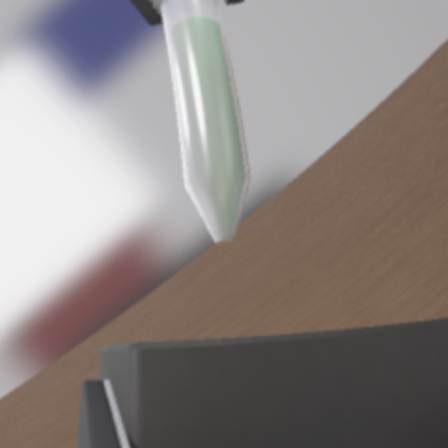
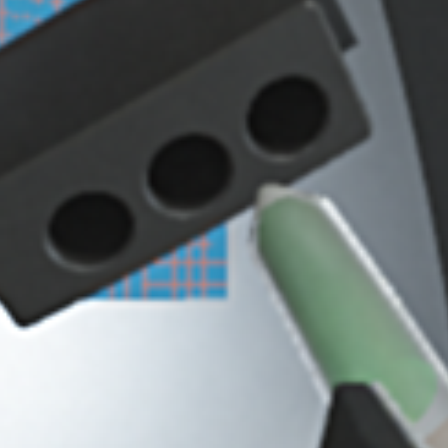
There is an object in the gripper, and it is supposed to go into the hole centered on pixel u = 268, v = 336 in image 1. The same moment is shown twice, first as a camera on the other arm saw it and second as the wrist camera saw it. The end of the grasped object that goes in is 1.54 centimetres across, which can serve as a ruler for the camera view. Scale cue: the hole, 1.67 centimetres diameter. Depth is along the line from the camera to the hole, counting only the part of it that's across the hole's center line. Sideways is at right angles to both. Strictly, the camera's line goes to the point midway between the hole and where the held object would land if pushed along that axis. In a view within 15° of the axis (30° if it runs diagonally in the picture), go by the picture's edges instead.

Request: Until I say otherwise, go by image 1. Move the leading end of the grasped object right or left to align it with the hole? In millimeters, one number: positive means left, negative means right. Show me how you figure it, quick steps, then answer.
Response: Leading end at [223, 241], hole at [268, 336]
Gap along the axis ≈ 21.4 mm
Pushed straight in, it lands at [230, 339]
Its miss has a component of 38.9 px left
Scale that way ≈ 4.44 px/mm
Offset = 38.9 / 4.44 = 8.8 mm
Answer: -8.8
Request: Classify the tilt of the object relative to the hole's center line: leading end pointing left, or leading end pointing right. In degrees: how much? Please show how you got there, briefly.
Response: Leading end at [223, 241]
50 mm back along its center line: [198, 49]
If it were straight, that would be at [196, 49]
The difference has a component of 1.4 px right
At about 3.83 px/mm, that's 1.4 / 3.83 = 0.4 mm
Its back end leans asin(0.4 / 50) = 0° that way
Answer: 0°
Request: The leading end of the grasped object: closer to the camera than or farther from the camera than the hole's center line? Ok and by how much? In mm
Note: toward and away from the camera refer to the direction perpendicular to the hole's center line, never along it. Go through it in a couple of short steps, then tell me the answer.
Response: Image 1: leading end at [223, 241], hole at [268, 336]
Image 2: leading end at [267, 194], hole at [189, 176]
Let g be the gap along the axis, d the offset away from image 1's camera, and s the offset to the right in image 1
s ≈ -8.8 mm
In image 1 it looks 21.4 mm out along the axis: 1.0 g - 0.02 d = 21.4
In image 2 it looks 9.4 mm out along the axis: 0.51 g + 0.78 d - 0.36 s = 9.4
Solving: g = 21.3 mm, d = -5.9 mm
Answer: closer, 5.9 mm
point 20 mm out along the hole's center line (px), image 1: [262, 249]
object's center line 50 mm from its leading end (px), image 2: [376, 373]
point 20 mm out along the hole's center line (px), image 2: [216, 227]
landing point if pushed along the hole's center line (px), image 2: [233, 142]
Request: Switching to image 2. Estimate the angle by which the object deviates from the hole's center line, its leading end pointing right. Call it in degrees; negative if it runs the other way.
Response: 0
